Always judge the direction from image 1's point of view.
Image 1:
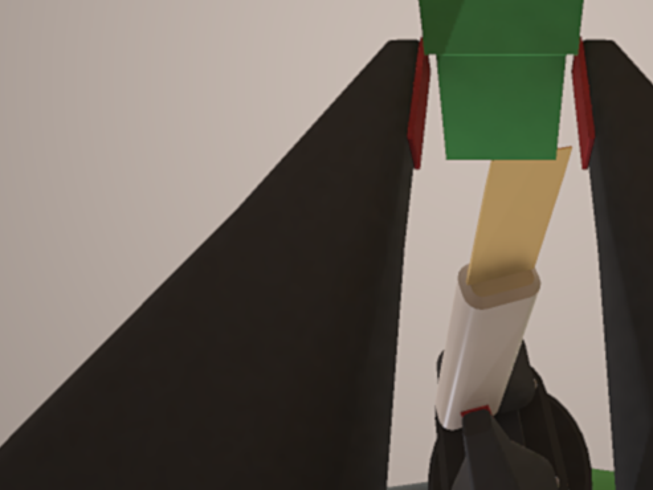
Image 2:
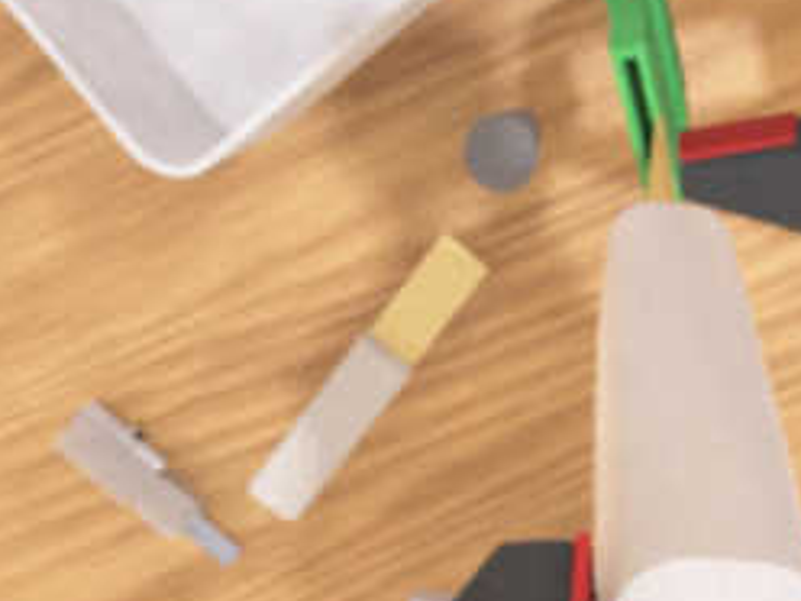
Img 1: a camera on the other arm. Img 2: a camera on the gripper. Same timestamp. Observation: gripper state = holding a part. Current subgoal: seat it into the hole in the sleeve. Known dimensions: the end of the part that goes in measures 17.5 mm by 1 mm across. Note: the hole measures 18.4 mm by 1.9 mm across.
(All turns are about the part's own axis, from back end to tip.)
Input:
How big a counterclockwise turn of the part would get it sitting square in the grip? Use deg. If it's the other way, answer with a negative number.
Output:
-8.8

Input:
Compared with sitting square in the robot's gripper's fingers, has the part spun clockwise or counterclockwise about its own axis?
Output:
counterclockwise

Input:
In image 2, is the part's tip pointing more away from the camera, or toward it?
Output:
away
